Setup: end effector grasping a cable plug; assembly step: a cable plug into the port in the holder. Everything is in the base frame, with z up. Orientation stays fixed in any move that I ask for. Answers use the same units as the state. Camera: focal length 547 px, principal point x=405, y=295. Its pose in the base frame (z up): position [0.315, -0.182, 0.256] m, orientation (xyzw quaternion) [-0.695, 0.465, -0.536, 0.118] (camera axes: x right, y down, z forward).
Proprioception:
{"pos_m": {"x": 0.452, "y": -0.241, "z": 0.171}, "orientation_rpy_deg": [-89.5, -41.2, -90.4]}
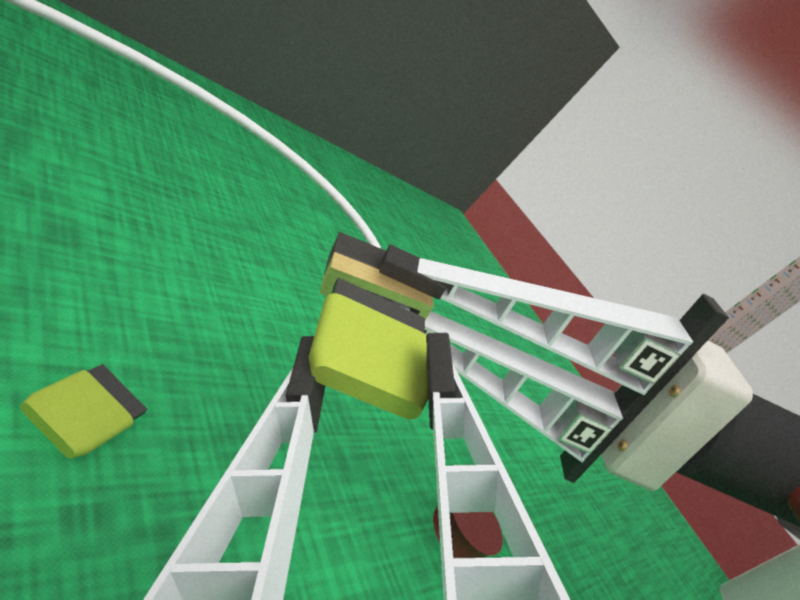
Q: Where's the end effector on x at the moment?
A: 0.452 m
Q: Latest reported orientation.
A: [-89.5, -41.2, -90.4]
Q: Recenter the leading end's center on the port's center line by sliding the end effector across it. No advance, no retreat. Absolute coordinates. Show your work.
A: Now at {"x": 0.452, "y": -0.241, "z": 0.171}
Move by {"x": 0.000, "y": -0.004, "z": -0.008}
x: 0.452 + 0.000 = 0.452
y: -0.241 - 0.004 = -0.245
z: 0.171 - 0.008 = 0.163
So: {"x": 0.452, "y": -0.245, "z": 0.163}
